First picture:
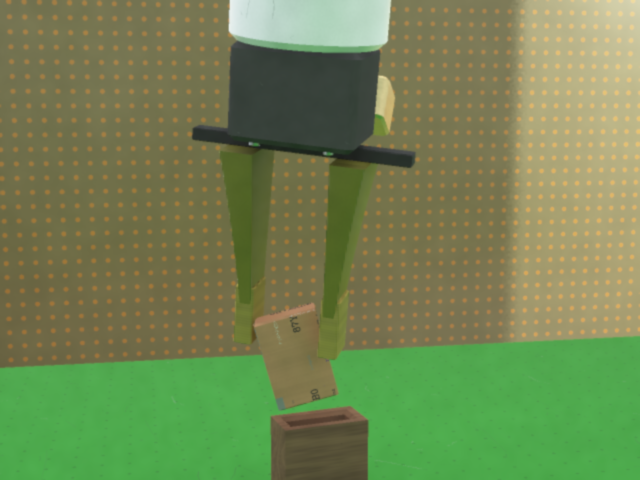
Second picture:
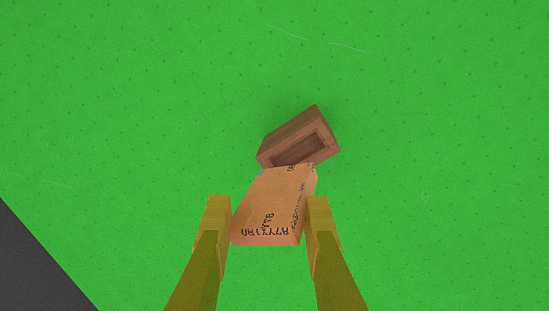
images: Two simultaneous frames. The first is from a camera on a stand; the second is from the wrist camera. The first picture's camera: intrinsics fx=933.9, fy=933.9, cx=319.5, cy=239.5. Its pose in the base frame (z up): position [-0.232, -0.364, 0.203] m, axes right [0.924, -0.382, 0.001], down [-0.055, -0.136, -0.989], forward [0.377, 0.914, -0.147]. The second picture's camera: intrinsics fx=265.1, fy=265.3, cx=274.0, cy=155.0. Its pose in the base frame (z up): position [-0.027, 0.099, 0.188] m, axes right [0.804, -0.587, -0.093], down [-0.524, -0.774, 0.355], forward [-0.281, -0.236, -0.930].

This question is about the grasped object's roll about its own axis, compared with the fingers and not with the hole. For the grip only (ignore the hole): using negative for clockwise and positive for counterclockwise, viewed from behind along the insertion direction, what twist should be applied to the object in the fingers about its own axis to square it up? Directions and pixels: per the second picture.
-22.1°
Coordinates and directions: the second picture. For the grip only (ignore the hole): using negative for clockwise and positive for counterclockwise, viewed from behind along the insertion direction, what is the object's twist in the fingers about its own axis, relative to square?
22.1°
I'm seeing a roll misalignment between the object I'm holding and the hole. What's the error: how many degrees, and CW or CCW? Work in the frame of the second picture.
16.2° CW
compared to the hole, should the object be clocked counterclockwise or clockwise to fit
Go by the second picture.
counterclockwise
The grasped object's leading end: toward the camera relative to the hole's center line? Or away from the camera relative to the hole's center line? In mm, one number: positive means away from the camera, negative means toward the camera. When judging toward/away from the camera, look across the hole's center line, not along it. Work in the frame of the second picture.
6.4
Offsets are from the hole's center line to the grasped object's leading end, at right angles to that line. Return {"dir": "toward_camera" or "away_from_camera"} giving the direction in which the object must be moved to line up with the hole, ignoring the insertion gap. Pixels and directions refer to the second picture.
{"dir": "toward_camera"}
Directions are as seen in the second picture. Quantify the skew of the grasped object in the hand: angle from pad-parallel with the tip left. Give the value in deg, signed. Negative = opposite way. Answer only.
-18.0
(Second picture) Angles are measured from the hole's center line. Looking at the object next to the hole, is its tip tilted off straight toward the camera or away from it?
Its tip is tilted off toward the camera.
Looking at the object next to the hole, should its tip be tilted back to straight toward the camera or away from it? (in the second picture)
Its tip should be tilted back away from the camera.
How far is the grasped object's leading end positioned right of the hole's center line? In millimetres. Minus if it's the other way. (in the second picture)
-3.7
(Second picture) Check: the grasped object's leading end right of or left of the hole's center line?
Left
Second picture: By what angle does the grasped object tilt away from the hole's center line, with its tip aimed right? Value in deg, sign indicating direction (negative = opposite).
11.6
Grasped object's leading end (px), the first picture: (308, 399)
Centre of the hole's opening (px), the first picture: (319, 417)
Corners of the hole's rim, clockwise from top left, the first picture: (285, 418), (344, 410), (352, 417), (292, 425)
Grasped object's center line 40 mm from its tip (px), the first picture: (287, 327)
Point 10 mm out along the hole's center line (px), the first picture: (319, 398)
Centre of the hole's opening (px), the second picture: (296, 154)
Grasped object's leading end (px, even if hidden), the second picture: (288, 172)
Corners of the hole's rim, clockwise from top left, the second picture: (268, 160), (315, 132), (326, 148), (279, 175)
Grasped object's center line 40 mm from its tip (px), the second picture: (265, 225)
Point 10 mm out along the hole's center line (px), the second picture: (296, 161)
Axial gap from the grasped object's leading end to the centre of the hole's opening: 11.3 mm
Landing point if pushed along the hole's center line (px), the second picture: (289, 164)
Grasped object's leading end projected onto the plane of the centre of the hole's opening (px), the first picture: (308, 421)
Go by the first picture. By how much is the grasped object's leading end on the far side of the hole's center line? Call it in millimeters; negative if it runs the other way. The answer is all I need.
-5.1
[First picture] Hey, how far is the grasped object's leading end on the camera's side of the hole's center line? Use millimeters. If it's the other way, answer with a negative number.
5.1
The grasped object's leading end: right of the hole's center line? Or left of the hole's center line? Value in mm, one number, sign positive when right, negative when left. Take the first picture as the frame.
-5.4
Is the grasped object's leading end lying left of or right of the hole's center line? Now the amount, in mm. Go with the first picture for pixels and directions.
Left, 5.4 mm
